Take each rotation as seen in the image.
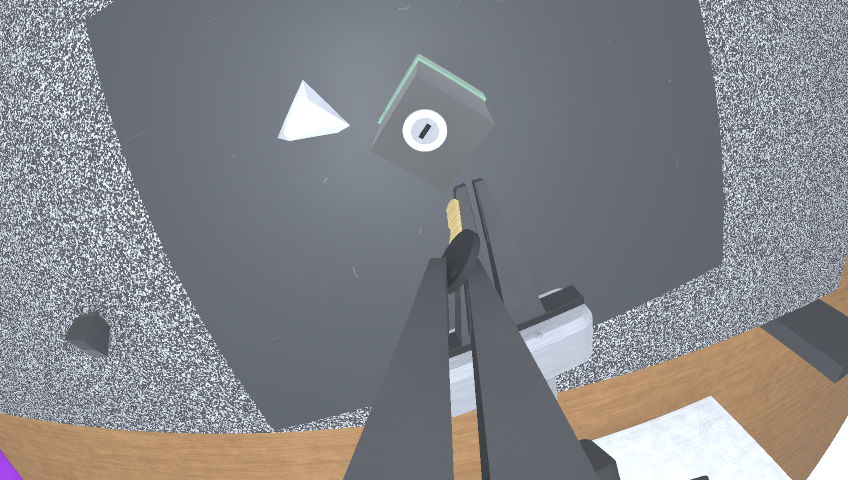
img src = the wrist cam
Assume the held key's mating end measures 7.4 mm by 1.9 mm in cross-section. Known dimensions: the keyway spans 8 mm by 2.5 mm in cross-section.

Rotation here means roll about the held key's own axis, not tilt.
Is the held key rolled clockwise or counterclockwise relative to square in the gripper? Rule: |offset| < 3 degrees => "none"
Clockwise
